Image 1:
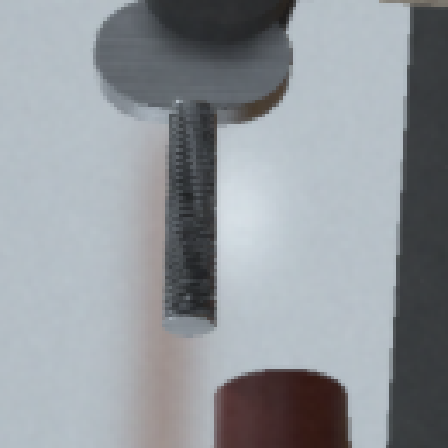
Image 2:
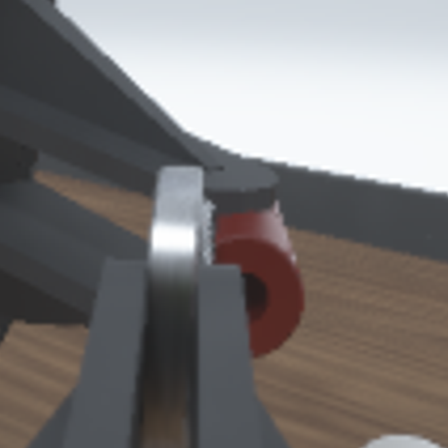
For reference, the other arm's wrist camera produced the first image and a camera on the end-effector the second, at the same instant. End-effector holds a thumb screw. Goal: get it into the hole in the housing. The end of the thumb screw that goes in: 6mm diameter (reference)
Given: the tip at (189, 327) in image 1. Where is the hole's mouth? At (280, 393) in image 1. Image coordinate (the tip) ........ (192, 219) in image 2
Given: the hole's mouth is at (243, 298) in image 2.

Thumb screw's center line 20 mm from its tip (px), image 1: (192, 169)
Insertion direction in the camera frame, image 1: [0.05, 0.84, -0.54]
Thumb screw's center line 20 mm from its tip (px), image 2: (183, 264)
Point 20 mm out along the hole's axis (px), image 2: (252, 356)
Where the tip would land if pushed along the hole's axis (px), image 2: (192, 209)
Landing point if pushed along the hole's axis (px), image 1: (188, 369)
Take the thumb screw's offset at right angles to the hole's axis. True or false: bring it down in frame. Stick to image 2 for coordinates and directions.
True
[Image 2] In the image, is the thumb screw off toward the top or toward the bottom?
Top
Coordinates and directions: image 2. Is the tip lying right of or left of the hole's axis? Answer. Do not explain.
Left
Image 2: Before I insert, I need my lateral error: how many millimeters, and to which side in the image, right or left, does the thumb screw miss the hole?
6 mm, left
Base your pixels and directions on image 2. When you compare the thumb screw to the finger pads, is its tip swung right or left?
Right
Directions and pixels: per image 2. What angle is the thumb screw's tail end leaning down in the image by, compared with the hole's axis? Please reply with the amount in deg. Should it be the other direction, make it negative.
-1
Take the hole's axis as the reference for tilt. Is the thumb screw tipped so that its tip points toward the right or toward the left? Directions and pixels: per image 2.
Its tip points toward the right.
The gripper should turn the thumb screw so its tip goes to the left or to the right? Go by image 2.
So the tip goes to the left.
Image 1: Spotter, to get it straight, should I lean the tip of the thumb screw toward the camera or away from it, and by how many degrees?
Toward the camera, 3°
